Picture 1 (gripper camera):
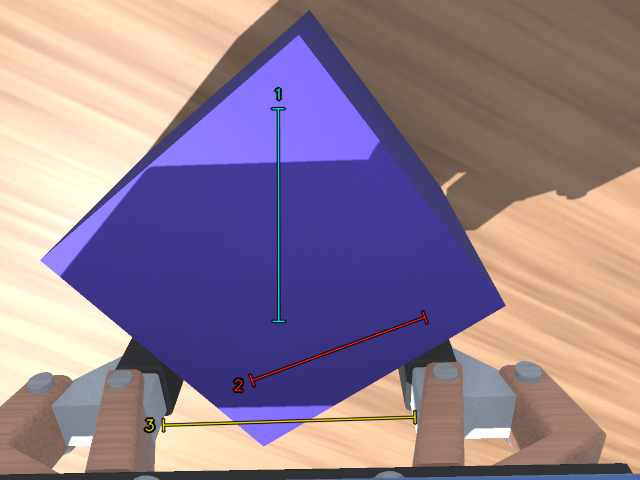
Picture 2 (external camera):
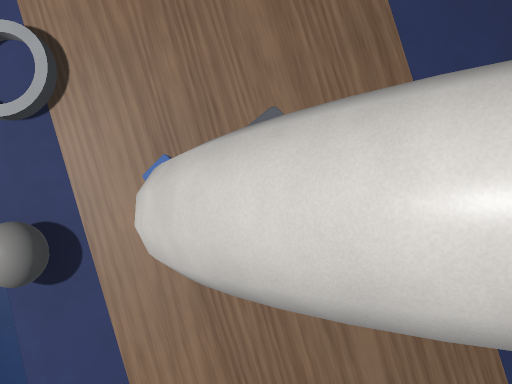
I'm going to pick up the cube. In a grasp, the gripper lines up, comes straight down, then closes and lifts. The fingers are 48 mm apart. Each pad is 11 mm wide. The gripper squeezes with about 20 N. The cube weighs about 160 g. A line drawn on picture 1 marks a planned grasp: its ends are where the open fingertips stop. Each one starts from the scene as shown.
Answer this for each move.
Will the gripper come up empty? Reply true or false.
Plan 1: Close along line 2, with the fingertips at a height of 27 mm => true
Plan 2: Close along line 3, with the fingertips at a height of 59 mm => true
